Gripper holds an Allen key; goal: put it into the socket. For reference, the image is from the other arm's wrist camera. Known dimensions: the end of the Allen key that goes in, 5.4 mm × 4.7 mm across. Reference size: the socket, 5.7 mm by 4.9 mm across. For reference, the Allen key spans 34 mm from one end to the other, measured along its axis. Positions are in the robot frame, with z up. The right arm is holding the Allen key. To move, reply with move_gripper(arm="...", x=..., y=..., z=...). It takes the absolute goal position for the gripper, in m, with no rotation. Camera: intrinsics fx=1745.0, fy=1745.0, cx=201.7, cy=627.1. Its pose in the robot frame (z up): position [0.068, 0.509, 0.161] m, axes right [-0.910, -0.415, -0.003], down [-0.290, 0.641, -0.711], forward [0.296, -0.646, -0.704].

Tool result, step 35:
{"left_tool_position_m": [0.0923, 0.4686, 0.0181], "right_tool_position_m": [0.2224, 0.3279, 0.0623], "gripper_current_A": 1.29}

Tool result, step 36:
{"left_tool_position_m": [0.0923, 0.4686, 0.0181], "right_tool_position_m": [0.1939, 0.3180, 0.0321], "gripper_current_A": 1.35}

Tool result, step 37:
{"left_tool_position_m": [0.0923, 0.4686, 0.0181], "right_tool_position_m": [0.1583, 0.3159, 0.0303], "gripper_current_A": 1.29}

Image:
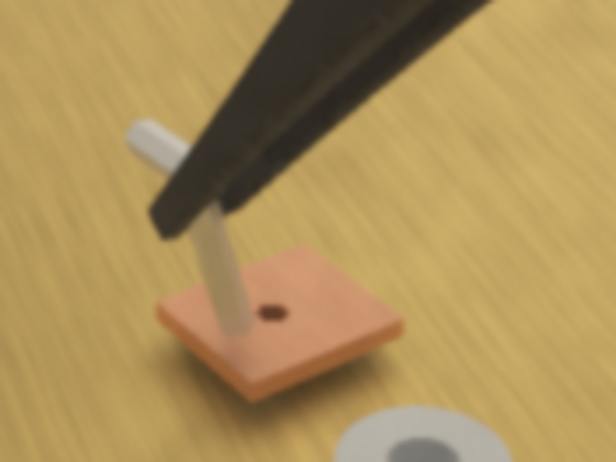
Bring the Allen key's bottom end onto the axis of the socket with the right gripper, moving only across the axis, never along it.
move_gripper(arm="right", x=0.1565, y=0.3068, z=0.0303)
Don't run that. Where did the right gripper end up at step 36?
[0.1939, 0.3180, 0.0321]
